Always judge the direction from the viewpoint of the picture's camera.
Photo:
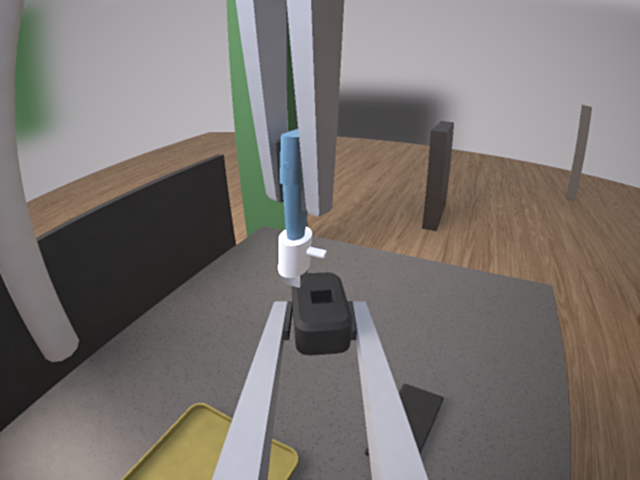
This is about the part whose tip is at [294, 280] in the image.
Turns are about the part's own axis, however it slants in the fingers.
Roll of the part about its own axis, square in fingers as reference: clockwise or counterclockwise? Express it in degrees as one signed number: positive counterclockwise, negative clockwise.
26
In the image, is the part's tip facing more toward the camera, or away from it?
Away
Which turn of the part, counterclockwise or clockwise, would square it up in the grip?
Clockwise
